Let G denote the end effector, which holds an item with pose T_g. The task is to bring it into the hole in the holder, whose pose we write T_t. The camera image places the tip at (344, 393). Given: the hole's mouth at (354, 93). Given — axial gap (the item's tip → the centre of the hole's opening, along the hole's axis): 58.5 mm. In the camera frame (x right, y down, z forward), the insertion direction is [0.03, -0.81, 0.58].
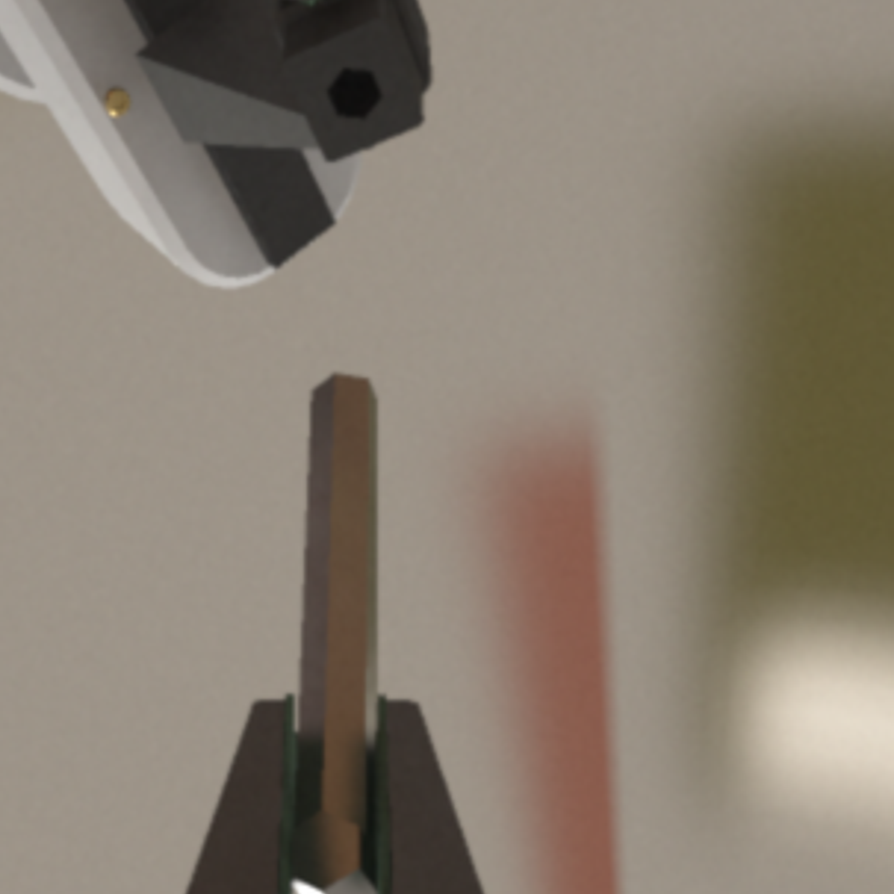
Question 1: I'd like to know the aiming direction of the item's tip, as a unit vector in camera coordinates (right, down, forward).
[0.04, -0.87, 0.49]
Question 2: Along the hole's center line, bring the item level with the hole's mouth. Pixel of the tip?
(344, 98)
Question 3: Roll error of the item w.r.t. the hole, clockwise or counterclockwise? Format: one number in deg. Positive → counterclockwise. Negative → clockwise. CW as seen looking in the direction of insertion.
-6.4
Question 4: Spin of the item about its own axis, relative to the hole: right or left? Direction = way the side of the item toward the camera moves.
right
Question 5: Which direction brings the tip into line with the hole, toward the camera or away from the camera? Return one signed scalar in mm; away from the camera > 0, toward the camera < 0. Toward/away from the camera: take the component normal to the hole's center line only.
-0.6
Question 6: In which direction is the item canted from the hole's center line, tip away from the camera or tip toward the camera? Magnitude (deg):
toward, 6.1°
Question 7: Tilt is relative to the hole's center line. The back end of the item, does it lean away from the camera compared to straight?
Yes
